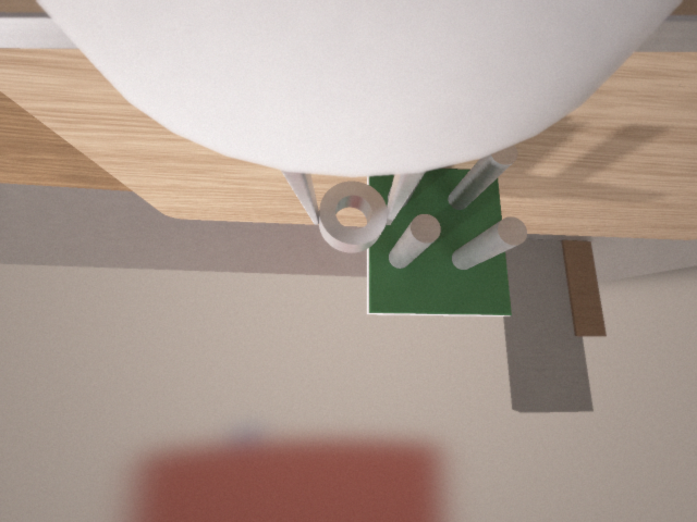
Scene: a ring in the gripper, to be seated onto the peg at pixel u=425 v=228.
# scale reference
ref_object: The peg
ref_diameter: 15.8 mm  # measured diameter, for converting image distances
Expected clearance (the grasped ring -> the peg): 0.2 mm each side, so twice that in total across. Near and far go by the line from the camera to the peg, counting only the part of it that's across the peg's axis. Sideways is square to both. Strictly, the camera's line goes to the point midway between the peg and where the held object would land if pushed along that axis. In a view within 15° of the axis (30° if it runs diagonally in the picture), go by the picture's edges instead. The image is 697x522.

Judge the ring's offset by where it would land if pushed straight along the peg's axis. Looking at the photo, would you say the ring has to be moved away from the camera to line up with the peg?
Yes
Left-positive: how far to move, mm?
-34.4 mm
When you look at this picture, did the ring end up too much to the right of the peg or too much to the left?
left
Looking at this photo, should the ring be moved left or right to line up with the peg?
It should be moved right.
